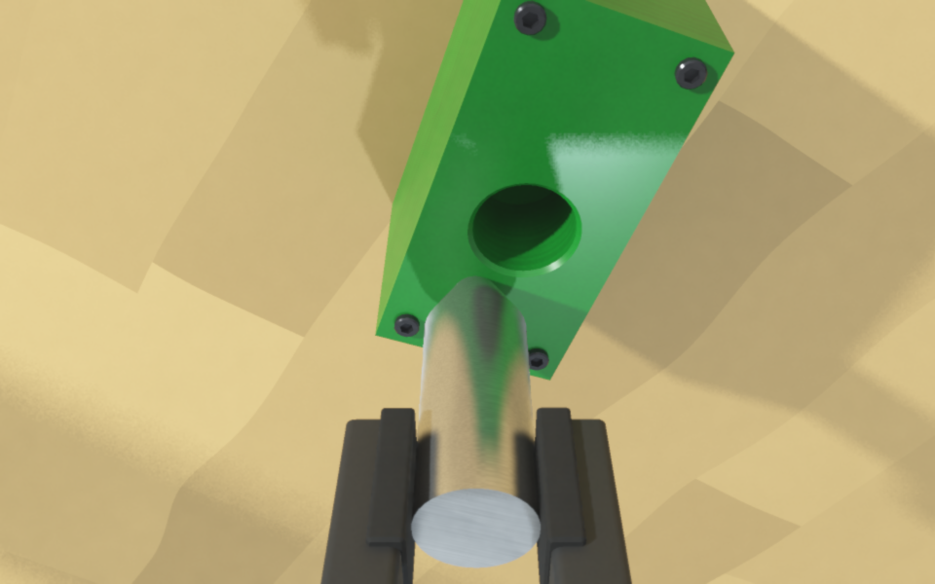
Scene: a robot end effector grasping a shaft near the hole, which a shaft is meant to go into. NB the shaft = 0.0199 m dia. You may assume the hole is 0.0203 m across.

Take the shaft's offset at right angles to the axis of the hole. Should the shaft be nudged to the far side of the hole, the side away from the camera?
No
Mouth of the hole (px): [524, 232]
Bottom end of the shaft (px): [475, 293]
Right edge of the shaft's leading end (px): [496, 292]
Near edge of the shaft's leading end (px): [474, 276]
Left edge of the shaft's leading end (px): [453, 294]
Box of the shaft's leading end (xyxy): [453, 276, 496, 309]
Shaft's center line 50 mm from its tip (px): [475, 487]
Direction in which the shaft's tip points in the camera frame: [0.01, -0.62, 0.78]

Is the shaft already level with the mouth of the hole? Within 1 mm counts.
Yes
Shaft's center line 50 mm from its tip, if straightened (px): [475, 487]
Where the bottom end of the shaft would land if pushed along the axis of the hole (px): [475, 292]
